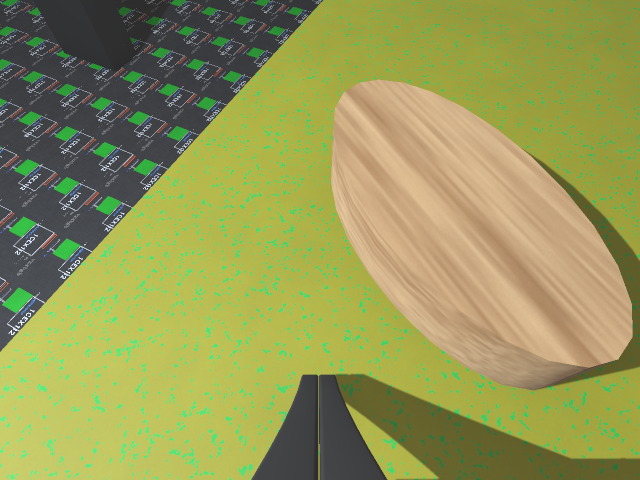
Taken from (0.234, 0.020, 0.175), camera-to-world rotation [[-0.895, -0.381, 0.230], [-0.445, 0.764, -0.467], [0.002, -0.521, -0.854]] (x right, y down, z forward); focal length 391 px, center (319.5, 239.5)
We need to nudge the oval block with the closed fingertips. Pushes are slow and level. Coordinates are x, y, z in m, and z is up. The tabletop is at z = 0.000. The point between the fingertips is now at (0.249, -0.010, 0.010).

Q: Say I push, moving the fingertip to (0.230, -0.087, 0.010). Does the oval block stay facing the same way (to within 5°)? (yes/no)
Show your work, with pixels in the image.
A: The push goes from (318, 380) to (423, 251).
In the image, it goes mostly up.
The center of mass is at (446, 216). Projected to the push's height, it's at (441, 227).
The push's line passes through the center of mass.
Pushing up, through the center of mass, slides it with almost no turn.
Answer: yes

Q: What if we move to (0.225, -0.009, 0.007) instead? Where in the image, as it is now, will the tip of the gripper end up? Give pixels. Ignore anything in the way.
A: (369, 413)

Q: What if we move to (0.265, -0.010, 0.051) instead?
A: (274, 331)

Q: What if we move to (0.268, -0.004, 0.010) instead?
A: (270, 373)

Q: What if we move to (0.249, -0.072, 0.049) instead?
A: (386, 213)
